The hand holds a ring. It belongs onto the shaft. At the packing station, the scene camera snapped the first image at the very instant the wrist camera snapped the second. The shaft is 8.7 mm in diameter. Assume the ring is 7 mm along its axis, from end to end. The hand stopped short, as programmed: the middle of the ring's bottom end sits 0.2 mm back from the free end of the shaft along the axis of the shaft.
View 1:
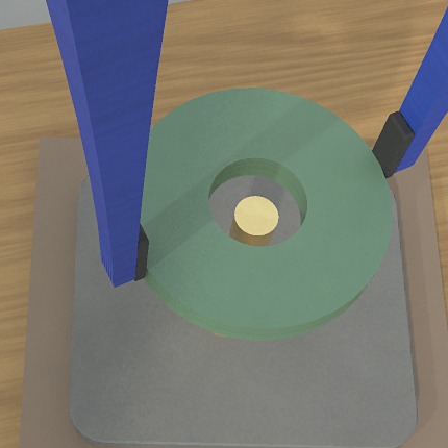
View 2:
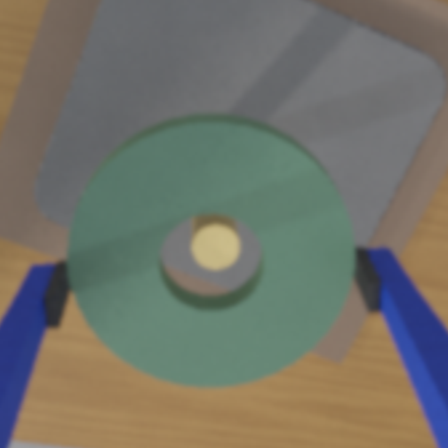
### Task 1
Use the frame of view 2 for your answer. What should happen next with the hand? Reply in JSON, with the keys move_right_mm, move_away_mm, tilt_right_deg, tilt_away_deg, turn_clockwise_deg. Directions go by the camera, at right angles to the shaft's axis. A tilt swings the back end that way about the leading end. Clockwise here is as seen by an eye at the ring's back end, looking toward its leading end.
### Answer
{"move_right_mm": 0.9, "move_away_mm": -0.2, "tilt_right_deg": 0, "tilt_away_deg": 0, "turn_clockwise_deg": 0}
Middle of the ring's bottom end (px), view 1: [253, 217]
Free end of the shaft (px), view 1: [256, 215]
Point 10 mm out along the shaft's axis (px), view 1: [263, 191]
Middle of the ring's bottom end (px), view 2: [211, 248]
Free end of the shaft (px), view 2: [215, 247]
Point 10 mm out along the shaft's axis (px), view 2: [217, 269]
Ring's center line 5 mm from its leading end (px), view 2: [211, 259]
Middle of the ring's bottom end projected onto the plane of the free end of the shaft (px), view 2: [211, 248]
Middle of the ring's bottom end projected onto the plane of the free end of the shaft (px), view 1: [252, 217]

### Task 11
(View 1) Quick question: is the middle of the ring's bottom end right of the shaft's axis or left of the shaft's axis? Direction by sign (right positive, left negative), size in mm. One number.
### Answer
-0.5
